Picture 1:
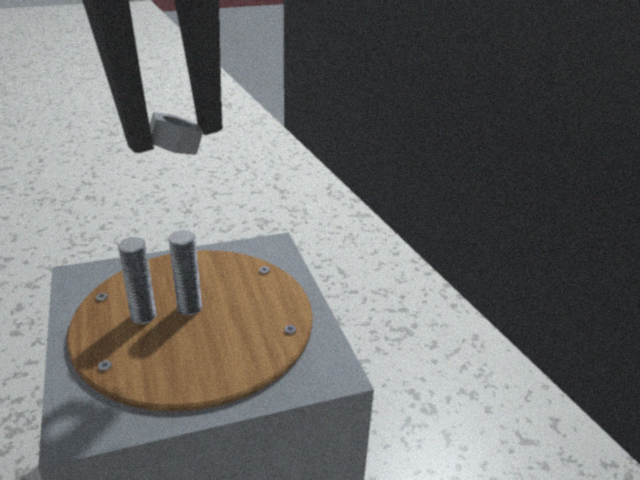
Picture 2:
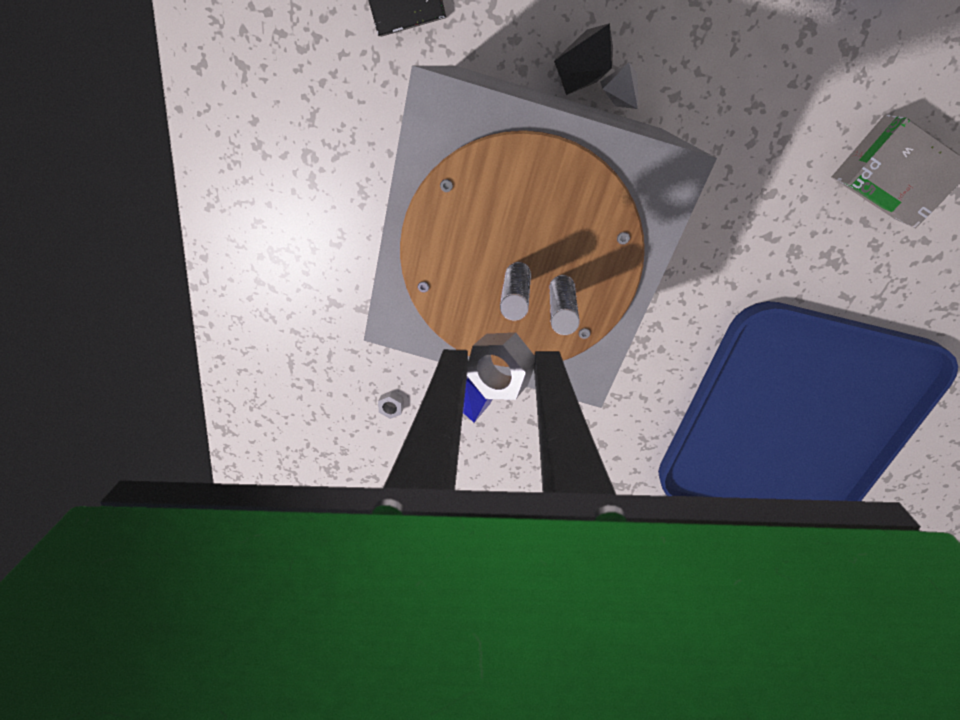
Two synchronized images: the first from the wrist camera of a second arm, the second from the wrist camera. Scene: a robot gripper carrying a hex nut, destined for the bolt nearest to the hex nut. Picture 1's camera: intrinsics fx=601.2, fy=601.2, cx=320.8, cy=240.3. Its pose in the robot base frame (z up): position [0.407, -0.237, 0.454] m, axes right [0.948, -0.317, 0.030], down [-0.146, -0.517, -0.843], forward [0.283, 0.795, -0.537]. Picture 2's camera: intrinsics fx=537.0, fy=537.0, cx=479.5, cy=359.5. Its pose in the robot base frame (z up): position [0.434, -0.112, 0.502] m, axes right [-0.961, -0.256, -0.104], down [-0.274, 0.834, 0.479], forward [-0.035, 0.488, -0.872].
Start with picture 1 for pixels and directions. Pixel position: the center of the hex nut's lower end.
(171, 145)
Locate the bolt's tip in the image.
(181, 236)
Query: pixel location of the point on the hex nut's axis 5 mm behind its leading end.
(175, 131)
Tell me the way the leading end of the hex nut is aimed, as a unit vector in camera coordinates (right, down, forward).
[-0.34, 0.89, 0.32]
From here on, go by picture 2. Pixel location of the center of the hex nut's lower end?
(507, 359)
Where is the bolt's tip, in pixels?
(514, 307)
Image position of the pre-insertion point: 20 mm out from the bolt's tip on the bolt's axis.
(510, 333)
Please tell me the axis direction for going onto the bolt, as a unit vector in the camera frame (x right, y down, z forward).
[0.10, -0.48, 0.87]
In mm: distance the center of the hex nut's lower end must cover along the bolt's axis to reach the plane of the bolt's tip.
37 mm
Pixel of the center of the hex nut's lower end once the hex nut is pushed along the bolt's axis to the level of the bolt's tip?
(514, 307)
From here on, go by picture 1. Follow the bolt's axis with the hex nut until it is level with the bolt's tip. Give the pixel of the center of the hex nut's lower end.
(181, 236)
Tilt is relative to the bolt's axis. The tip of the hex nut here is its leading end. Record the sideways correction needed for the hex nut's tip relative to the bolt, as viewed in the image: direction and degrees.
Right, 21°
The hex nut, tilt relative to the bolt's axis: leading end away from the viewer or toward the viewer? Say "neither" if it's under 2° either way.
toward
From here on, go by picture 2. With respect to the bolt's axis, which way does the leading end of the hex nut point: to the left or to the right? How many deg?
right, 22°
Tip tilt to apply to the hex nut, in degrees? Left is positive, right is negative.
+22°
